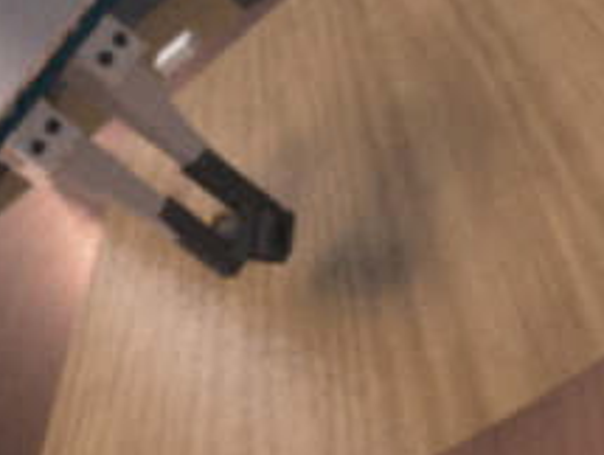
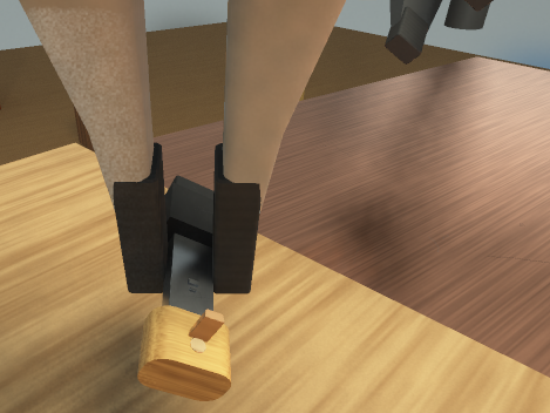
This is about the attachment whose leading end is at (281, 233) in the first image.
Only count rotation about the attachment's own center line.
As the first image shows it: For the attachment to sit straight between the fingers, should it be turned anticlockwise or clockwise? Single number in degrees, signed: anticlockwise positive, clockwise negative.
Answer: -27
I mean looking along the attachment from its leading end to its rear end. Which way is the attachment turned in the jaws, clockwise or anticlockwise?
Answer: anticlockwise
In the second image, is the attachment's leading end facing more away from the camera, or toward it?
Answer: away
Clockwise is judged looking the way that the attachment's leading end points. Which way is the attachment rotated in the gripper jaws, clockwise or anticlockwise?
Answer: clockwise
